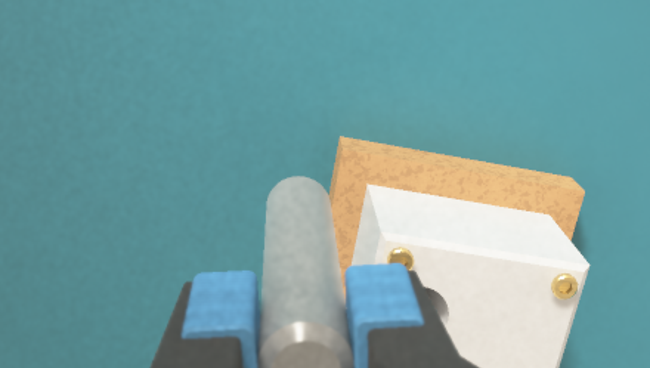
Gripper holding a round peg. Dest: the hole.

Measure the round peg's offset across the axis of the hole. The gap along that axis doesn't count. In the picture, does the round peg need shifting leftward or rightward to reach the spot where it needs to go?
It needs shifting rightward.
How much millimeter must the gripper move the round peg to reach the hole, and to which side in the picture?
21.3 mm to the right
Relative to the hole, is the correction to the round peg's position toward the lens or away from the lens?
Away from the lens
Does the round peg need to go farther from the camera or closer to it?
Farther from the camera, by 34.0 mm.
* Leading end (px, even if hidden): (298, 204)
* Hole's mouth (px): (417, 315)
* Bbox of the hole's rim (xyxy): [386, 286, 448, 344]
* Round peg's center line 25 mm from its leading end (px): (300, 243)
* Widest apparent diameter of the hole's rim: 63 px
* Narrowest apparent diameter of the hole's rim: 56 px
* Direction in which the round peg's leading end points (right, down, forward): [-0.10, -0.41, 0.91]
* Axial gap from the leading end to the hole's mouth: 4.2 mm
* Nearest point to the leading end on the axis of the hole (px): (419, 323)
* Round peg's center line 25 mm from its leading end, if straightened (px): (300, 243)
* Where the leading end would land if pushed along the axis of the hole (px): (298, 198)
